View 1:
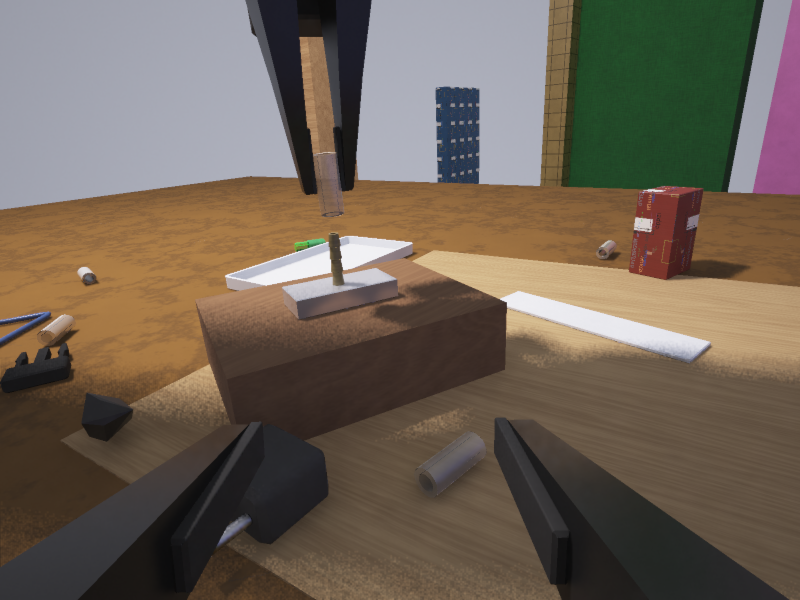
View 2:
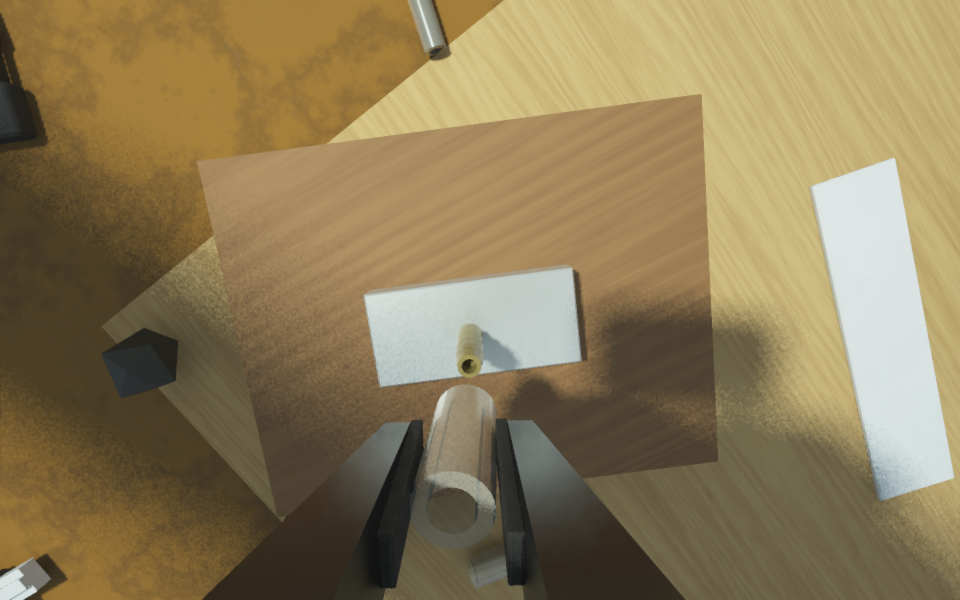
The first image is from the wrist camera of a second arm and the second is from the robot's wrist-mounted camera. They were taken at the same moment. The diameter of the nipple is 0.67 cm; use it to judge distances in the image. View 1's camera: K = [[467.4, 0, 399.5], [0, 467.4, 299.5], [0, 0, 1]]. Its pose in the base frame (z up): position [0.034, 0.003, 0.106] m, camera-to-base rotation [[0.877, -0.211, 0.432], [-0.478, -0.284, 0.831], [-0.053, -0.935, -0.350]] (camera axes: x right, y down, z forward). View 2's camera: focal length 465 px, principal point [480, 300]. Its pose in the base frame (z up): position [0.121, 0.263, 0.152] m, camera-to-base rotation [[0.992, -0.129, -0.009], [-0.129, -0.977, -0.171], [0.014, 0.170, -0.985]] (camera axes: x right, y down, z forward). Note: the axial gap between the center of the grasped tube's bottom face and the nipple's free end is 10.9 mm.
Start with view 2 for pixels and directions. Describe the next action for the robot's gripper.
Tilt the grasped tube's back end 3 degrees right and 3 degrees closer to the camera, pivoting on its leading end. Move the grasped tube 5.8 mm closer to the camera. Then guide it straight on.
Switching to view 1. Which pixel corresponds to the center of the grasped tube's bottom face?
[332, 214]
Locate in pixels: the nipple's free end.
[333, 233]
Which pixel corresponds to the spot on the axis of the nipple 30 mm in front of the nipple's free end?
[327, 174]
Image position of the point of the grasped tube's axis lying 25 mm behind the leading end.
[325, 163]
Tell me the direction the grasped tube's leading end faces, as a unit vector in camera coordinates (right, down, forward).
[0.08, 0.91, 0.41]
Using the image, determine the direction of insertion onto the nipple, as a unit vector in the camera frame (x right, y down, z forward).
[0.05, 0.94, 0.35]
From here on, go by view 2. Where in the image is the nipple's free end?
[469, 366]
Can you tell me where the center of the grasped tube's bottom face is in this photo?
[466, 412]
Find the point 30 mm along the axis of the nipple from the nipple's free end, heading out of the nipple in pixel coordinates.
[467, 427]
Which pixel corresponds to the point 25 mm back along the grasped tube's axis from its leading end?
[454, 491]
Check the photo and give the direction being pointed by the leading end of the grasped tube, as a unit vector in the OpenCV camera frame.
[0.04, -0.22, 0.98]
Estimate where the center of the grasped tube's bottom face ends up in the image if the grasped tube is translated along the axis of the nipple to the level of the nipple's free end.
[467, 391]
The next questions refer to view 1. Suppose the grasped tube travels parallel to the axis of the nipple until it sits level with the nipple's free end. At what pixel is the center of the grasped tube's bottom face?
[335, 235]
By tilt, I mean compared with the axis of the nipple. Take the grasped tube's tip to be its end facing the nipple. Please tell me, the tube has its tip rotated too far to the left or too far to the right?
Too far to the right.
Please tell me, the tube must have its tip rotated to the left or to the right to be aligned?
To the left.
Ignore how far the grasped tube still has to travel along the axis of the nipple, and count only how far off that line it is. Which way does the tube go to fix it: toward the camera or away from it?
Away from the camera, 5.7 mm.
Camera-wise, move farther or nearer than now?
Farther
